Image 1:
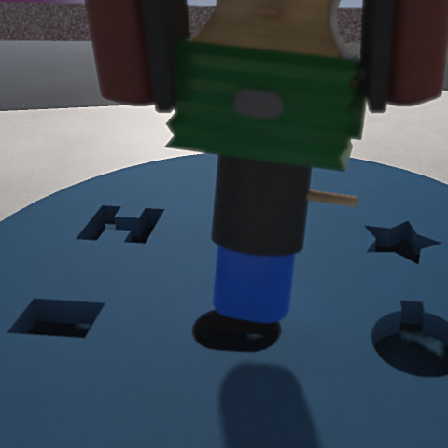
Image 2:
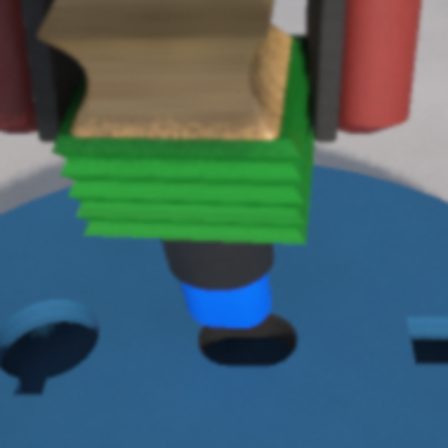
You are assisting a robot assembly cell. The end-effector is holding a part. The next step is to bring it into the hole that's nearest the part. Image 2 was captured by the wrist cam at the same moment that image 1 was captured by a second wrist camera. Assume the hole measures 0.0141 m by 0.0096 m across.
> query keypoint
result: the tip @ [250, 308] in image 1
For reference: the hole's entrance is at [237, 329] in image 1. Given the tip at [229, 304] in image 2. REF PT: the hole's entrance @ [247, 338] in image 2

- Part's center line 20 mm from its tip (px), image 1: [262, 188]
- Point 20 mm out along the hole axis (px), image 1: [237, 222]
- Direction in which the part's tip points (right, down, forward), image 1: [-0.11, 0.98, 0.15]
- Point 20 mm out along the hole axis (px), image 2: [242, 234]
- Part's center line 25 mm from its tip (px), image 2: [207, 188]
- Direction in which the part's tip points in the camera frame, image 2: [0.11, 0.72, 0.69]
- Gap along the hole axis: 5.5 mm
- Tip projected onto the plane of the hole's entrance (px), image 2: [231, 330]
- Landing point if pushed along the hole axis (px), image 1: [250, 336]

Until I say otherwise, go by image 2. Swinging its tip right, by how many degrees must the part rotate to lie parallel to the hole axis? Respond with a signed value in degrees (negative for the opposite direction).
-4.1

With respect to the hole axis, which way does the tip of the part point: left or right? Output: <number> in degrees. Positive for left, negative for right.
-4.1

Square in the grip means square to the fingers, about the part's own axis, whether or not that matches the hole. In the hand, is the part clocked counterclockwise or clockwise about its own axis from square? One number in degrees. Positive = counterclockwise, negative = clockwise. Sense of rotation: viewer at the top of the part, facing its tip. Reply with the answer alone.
-7.6

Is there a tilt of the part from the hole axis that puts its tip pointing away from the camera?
Yes

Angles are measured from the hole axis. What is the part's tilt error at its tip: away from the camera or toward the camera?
The tip is off by 10.5° away from the camera.

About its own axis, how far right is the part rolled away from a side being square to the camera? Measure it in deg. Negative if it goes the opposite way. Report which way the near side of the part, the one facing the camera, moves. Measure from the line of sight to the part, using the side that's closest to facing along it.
-17.3

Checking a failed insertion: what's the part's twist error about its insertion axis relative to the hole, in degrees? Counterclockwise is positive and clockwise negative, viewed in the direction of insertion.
-5.8°

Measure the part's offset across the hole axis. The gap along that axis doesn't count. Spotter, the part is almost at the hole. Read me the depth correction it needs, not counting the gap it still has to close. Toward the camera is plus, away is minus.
+1.7 mm

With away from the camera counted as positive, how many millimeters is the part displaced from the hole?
1.7 mm
